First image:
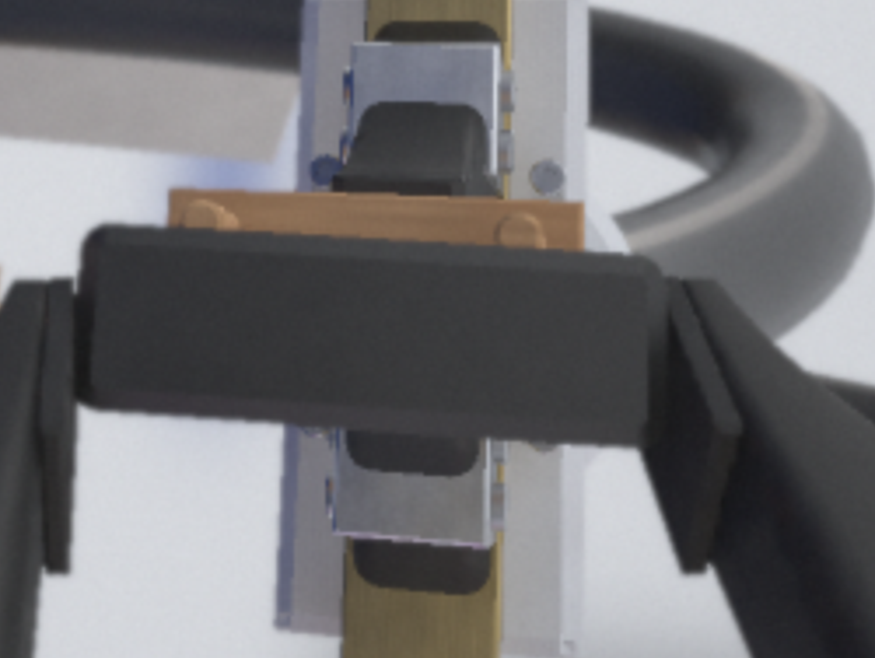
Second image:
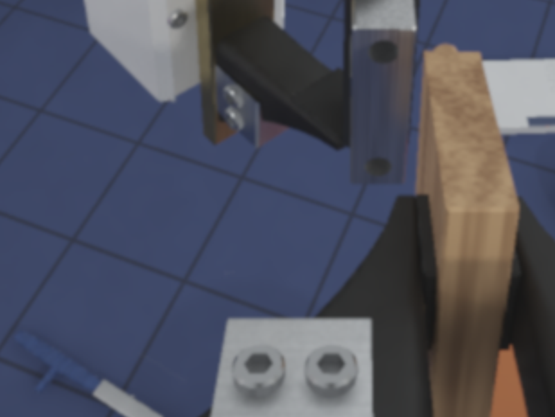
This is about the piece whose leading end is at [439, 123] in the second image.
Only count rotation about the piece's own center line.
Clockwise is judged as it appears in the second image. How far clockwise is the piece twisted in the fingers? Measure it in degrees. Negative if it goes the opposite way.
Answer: 0
